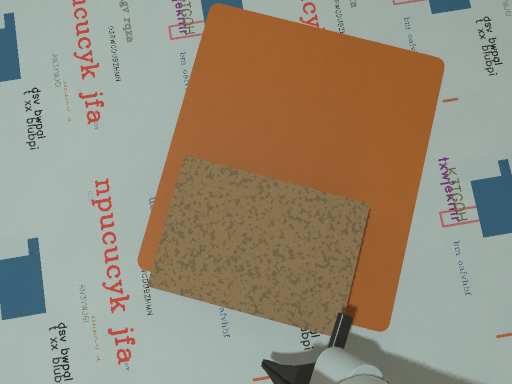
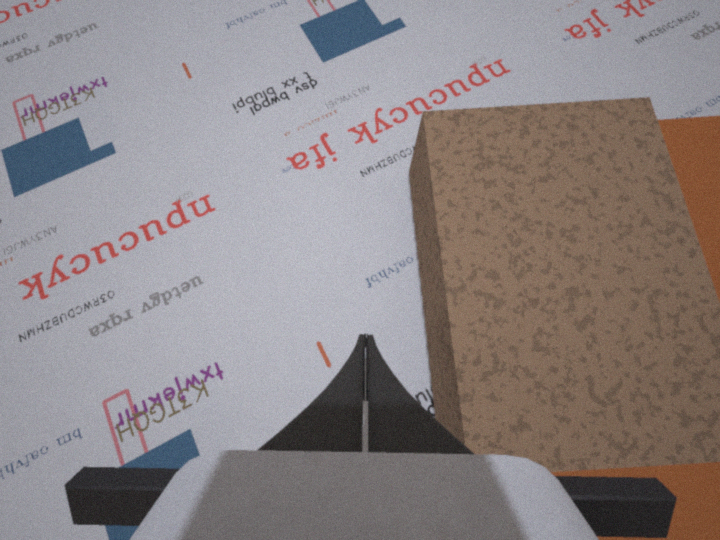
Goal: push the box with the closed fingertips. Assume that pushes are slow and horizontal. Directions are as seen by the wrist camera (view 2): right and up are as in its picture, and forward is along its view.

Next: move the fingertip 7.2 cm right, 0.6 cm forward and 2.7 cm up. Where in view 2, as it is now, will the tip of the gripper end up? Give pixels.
(514, 287)

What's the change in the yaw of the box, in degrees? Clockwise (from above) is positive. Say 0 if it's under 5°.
0
